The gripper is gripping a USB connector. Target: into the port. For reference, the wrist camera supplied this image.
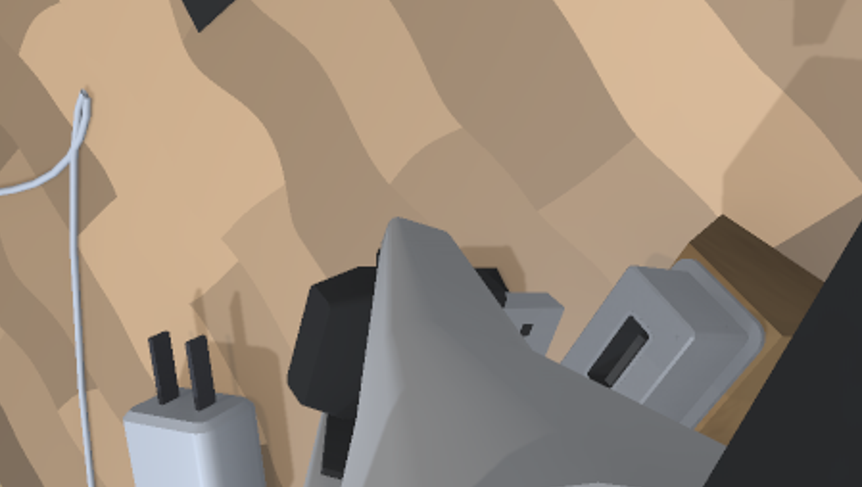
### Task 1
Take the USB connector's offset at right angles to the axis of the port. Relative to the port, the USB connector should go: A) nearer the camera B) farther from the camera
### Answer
B
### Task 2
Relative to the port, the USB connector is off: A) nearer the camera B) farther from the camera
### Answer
A
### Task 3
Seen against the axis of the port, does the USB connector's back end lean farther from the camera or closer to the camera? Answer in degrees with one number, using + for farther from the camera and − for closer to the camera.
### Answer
3
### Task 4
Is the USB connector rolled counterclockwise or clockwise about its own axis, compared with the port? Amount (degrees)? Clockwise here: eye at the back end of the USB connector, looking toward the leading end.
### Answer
10° counterclockwise
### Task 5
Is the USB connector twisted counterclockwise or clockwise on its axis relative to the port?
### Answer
Counterclockwise
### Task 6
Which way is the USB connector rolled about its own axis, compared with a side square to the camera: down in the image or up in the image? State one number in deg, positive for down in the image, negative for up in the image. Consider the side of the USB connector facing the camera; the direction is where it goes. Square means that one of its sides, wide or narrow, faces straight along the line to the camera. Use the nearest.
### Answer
34
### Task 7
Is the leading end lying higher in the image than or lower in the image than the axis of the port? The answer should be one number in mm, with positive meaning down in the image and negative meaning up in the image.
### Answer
-2.5
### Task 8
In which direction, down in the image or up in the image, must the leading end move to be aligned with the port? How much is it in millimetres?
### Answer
2.5 mm down
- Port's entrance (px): (617, 356)
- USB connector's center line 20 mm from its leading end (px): (423, 341)
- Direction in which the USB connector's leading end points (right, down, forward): [0.85, -0.03, 0.52]
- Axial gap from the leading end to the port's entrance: 16.9 mm
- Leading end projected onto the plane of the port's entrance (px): (622, 339)
